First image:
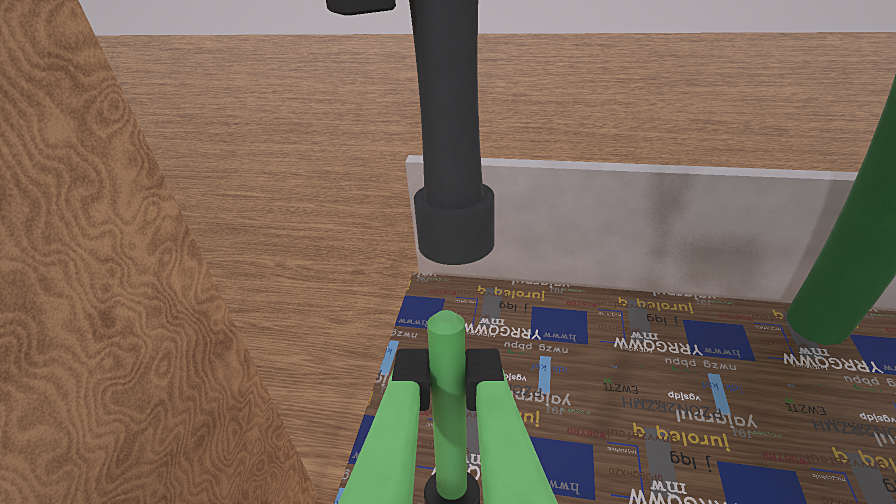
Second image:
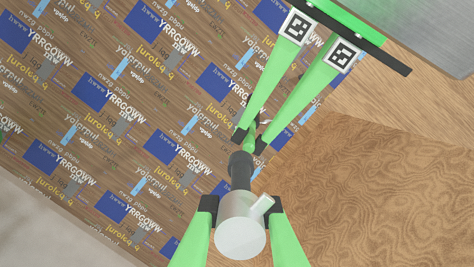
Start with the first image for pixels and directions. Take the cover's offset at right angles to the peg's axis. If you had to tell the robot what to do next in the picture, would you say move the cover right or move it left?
I'd say move it left.

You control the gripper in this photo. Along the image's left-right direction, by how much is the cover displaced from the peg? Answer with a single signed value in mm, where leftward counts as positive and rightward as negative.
-3 mm

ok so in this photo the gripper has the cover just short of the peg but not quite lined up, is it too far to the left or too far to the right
too far to the right

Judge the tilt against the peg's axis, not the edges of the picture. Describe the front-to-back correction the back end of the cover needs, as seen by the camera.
Leaning away from the camera

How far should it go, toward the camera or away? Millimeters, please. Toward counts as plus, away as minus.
+4 mm

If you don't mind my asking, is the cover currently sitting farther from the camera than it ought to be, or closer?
farther

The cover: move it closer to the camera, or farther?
Closer

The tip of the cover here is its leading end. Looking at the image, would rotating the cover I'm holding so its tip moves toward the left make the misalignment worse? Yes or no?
No

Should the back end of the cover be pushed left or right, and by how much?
Right, 2°

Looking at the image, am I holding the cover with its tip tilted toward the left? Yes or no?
No
